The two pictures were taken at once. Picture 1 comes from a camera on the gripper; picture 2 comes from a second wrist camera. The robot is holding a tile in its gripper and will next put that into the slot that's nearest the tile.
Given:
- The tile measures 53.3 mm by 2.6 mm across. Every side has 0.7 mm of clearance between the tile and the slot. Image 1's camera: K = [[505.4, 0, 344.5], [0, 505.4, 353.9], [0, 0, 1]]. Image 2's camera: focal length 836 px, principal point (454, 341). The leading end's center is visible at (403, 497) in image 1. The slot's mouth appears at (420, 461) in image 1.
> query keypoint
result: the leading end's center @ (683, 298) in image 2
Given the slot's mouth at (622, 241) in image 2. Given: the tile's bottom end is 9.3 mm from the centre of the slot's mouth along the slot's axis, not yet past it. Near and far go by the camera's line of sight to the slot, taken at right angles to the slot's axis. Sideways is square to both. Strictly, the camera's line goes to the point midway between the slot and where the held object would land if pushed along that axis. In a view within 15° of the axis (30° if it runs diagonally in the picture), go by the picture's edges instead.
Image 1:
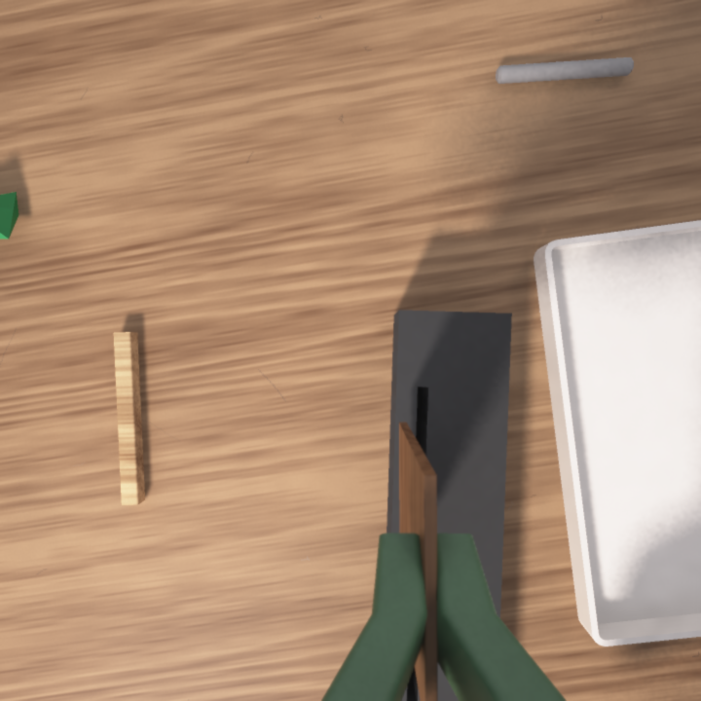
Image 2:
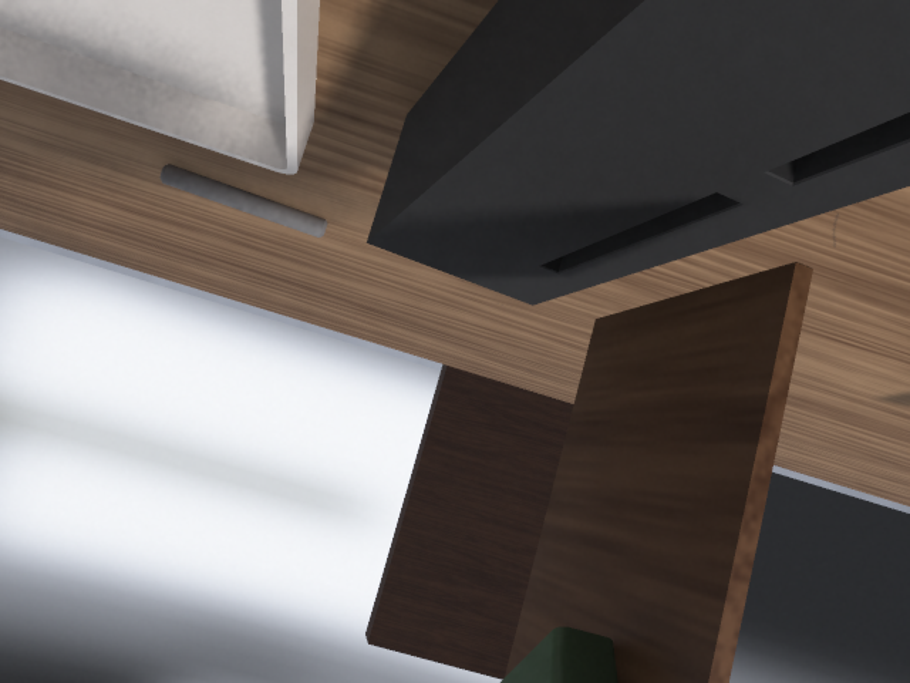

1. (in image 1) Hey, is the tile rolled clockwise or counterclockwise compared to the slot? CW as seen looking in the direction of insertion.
counterclockwise
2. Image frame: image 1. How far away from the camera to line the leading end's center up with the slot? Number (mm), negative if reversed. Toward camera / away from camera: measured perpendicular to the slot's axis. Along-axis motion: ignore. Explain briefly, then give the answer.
Image 1: leading end at (403, 497), slot at (420, 461)
Image 2: leading end at (683, 298), slot at (622, 241)
Let g be the gap along the axis, d the offset away from image 1's camera, and s the offset to the right in image 1
s ≈ -10.3 mm
In image 1 it looks 8.5 mm out along the axis: 0.25 g + 0.96 d + 0.11 s = 8.5
In image 2 it looks 6.4 mm out along the axis: 0.94 g - 0.35 d - 0.03 s = 6.4
Solving: g = 9.3 mm, d = 7.6 mm
Final answer: -7.6
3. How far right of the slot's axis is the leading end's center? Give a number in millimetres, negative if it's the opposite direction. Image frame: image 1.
-10.3
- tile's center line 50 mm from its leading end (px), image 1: (418, 557)
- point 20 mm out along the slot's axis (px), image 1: (427, 475)
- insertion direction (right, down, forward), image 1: [0.04, -0.02, 1.00]
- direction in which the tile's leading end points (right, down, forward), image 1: [0.04, -0.02, 1.00]
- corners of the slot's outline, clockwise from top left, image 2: (540, 266), (717, 193), (741, 204), (558, 273)
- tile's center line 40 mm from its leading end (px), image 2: (622, 559)
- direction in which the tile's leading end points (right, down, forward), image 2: [0.27, -0.94, 0.19]
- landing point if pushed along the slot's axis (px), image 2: (696, 241)
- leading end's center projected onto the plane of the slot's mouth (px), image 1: (401, 490)
